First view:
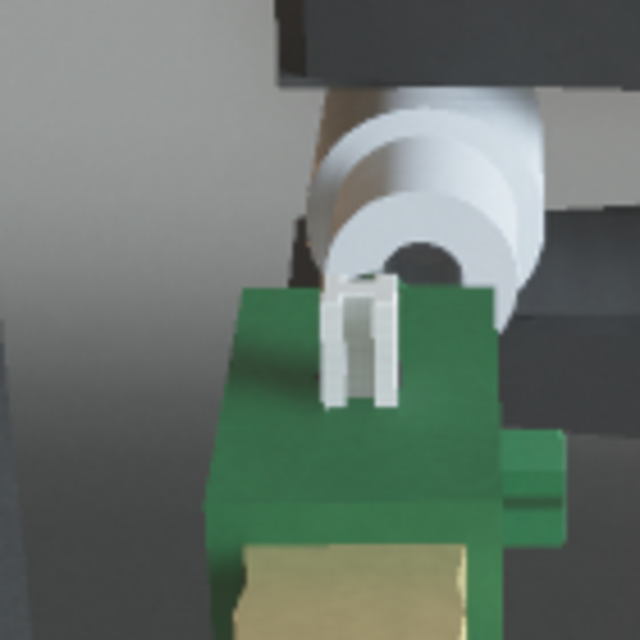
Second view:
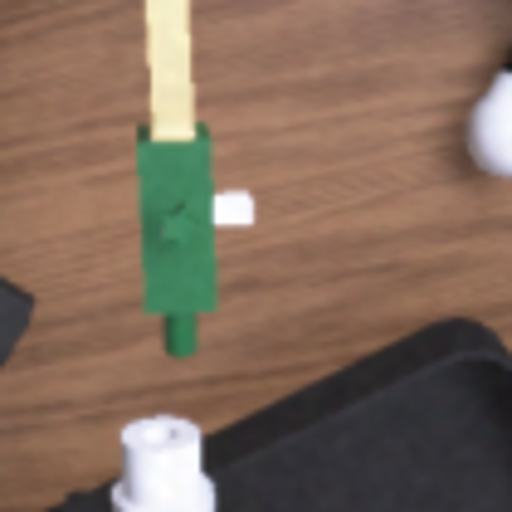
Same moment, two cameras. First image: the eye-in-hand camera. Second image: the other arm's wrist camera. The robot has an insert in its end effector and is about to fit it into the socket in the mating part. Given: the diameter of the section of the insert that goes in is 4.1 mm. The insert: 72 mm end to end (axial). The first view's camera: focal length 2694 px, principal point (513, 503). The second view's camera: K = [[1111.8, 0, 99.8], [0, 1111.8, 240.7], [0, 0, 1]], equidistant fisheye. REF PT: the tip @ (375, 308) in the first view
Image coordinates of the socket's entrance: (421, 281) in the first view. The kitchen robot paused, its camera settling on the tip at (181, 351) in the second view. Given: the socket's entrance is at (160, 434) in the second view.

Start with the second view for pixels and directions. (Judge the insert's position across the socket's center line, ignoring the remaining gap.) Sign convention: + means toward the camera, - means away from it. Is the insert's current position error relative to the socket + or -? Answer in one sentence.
The error is -.
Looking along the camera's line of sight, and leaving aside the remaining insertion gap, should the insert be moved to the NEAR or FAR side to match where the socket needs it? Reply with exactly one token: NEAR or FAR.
NEAR
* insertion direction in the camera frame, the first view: [-0.01, -0.47, 0.88]
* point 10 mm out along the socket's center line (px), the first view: (416, 363)
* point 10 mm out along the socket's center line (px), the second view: (157, 360)
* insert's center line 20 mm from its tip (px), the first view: (362, 507)
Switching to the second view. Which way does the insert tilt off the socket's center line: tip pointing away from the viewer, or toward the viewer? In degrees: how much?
away, 1°
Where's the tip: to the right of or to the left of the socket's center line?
right
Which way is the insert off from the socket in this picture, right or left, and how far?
Right, 3 mm
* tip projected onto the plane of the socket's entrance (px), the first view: (383, 227)
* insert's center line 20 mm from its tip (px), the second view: (174, 193)
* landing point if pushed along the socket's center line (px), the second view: (183, 426)
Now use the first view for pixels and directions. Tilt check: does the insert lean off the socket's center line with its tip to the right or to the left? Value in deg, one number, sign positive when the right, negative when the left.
-1
